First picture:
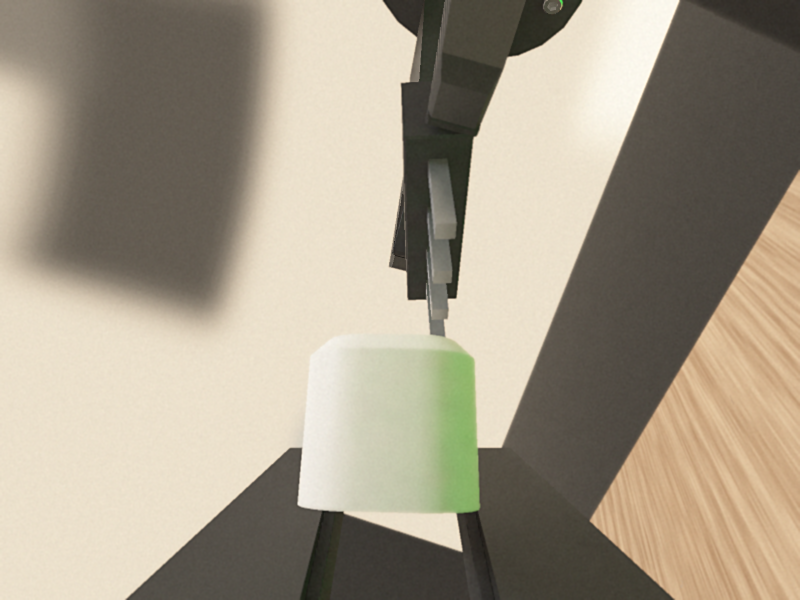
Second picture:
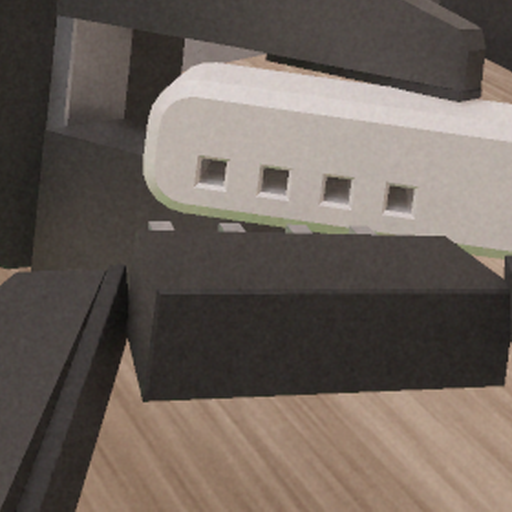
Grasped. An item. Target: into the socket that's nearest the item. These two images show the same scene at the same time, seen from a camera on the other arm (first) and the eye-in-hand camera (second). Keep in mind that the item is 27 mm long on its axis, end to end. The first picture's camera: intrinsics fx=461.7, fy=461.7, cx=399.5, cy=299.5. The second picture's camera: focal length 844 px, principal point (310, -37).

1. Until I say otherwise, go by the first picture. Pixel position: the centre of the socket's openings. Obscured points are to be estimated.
(416, 369)
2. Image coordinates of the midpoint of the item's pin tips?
(441, 296)
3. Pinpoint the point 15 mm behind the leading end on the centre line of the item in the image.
(433, 222)
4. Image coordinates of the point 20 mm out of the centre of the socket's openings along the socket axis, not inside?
(417, 239)
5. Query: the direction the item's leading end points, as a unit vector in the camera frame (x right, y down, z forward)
[0.02, 0.78, -0.63]
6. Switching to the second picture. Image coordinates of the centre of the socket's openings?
(306, 187)
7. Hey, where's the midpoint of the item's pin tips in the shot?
(261, 234)
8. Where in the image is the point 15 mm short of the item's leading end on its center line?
(300, 285)
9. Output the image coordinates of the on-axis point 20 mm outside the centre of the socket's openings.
(297, 246)
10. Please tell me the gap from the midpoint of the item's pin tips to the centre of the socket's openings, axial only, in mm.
9.2
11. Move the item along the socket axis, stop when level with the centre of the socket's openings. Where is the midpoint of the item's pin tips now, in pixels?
(268, 207)
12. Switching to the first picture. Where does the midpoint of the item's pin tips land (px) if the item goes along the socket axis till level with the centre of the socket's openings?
(441, 363)
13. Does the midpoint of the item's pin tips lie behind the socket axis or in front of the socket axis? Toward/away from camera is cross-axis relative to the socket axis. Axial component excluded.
in front
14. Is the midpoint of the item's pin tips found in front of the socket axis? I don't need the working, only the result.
yes
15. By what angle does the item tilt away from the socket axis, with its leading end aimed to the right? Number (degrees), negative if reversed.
+3.5
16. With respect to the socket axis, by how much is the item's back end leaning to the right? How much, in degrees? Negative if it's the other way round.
-3.5
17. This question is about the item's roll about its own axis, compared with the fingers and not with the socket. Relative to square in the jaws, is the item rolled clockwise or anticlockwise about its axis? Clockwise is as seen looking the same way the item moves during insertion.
clockwise
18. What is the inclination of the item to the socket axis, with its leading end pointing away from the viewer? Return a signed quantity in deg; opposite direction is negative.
-20.1
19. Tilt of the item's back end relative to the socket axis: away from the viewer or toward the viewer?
away
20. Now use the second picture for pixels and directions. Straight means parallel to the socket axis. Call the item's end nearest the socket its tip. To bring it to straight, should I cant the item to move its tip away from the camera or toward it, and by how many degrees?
Tip toward the camera, 4.5°
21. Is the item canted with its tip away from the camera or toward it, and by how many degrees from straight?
Tip away from the camera, 4.5°
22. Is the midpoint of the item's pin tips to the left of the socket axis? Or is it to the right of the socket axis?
left
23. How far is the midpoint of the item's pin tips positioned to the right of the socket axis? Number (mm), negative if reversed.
-4.1
